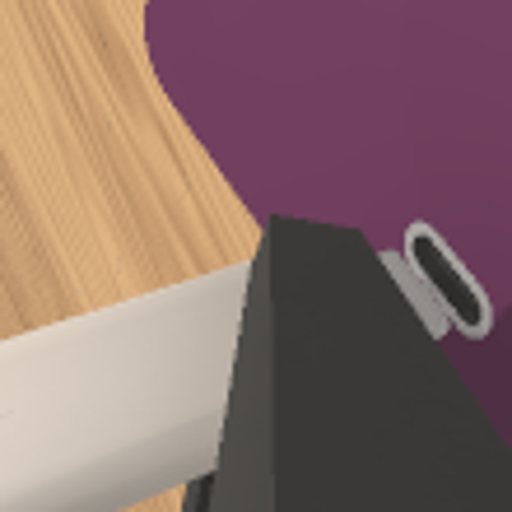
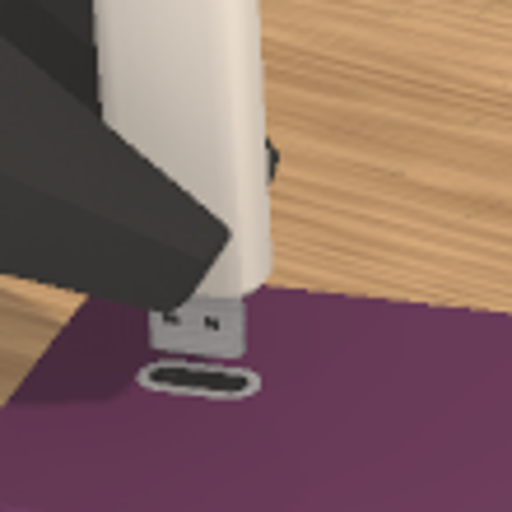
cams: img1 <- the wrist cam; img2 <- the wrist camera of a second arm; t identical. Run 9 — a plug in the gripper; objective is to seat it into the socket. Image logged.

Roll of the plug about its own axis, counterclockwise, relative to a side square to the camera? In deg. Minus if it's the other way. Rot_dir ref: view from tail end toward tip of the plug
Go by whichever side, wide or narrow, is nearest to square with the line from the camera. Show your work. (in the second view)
Across its tip, its midline runs from (153, 343) to (244, 354)
Square to the camera, that would run from (150, 352) to (247, 345)
So it's rolled about 22° clockwise
Answer: -22
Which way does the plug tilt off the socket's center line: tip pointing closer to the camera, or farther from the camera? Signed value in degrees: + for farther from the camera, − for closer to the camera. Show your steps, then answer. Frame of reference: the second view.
If it were straight, the plug would be seen about 61° from end-on
It's seen about 61° from end-on
Its tail end leans 61 - 61 = 0°
Answer: 0
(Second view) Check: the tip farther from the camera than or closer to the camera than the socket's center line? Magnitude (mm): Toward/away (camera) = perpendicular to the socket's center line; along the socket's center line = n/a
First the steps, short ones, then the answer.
The second view: tip at (198, 348), socket at (199, 379)
The first view: tip at (418, 291), socket at (446, 279)
Let g be the gap along the axis, d the offset away from the second view's camera, and s the offset to the right in the second view
s ≈ 0.1 mm
In the second view it looks 2.6 mm out along the axis: 0.87 g + 0.49 d = 2.6
In the first view it looks 0.1 mm across the axis (down is positive): 0.74 d - 0.67 s = 0.1
Solving: g = 2.9 mm, d = 0.2 mm
Answer: farther, 0.2 mm
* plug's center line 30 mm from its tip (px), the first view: (67, 422)
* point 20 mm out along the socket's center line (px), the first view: (233, 359)
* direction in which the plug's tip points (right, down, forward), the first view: [0.84, -0.28, 0.46]
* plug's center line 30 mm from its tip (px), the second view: (176, 17)
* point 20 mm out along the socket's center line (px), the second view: (185, 164)
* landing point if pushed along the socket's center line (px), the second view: (200, 378)
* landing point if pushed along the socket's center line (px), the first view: (445, 281)
